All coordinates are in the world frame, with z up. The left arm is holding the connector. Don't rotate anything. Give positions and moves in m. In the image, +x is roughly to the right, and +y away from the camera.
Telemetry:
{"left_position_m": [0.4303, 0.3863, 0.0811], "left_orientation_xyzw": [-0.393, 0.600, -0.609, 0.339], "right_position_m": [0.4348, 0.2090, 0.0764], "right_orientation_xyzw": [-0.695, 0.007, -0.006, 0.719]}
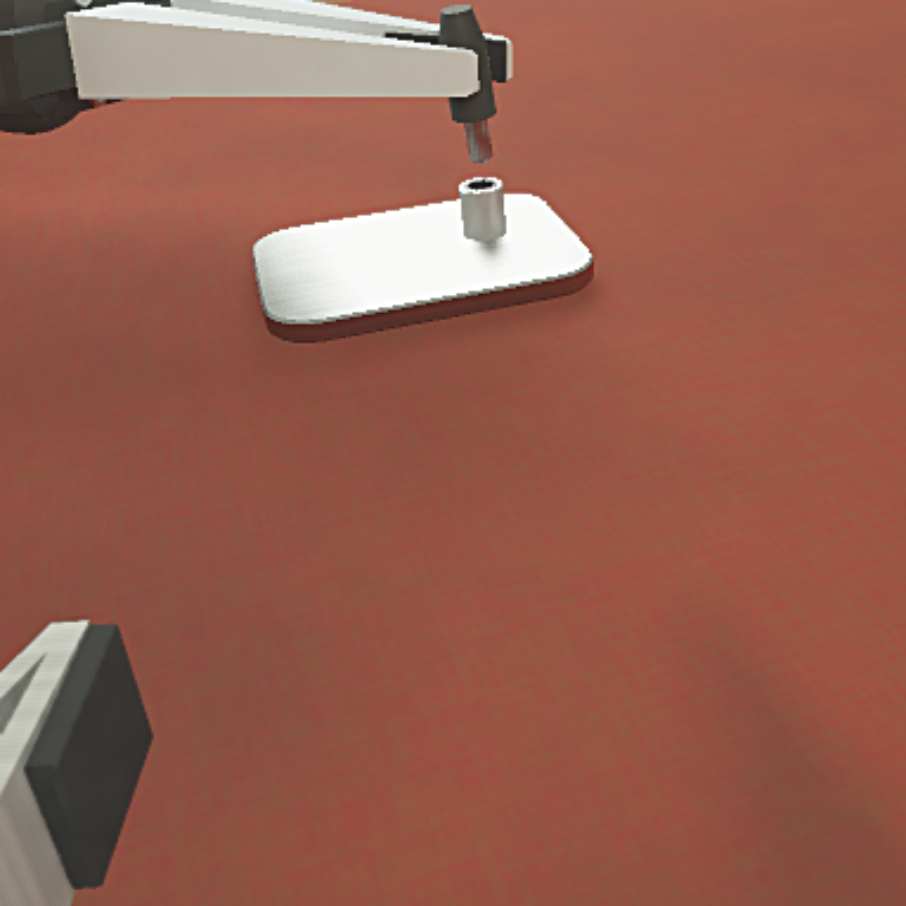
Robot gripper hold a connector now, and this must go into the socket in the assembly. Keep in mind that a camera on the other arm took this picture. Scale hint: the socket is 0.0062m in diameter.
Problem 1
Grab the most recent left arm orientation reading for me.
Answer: [-0.393, 0.600, -0.609, 0.339]
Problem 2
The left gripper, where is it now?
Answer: [0.4303, 0.3863, 0.0811]
